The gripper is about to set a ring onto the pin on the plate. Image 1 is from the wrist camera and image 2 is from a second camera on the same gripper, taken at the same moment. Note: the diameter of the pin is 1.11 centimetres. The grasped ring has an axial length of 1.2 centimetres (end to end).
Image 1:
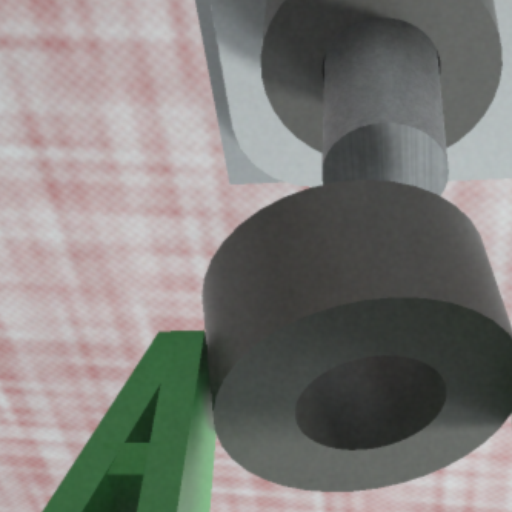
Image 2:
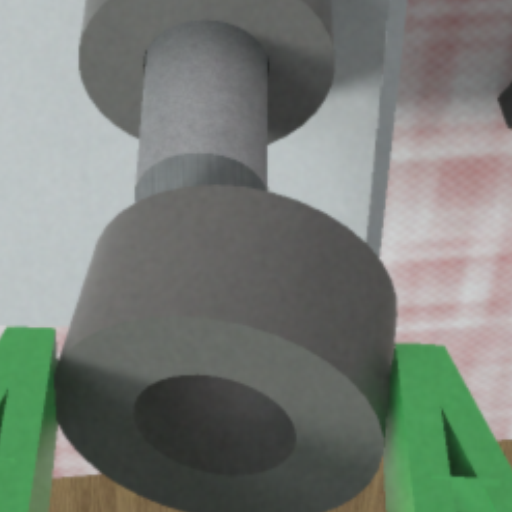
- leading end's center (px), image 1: [346, 287]
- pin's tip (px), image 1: [385, 175]
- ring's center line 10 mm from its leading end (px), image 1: [366, 382]
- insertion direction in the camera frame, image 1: [-0.01, -0.75, 0.66]
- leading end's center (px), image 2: [242, 291]
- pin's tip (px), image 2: [201, 198]
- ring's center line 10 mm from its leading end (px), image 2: [219, 400]
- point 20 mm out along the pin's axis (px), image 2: [192, 406]
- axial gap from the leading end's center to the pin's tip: 11.4 mm
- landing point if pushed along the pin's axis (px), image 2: [243, 180]
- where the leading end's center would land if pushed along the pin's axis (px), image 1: [346, 197]
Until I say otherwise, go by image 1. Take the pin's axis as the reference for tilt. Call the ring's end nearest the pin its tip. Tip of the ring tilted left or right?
Left
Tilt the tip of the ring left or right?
Right
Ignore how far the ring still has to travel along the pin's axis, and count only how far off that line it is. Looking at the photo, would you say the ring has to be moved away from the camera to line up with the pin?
No
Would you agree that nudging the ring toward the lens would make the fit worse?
No
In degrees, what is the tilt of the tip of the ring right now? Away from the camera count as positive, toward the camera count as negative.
-2°
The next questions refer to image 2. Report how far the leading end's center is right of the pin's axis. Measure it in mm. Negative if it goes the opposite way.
3.5
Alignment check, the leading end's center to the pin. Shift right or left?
left
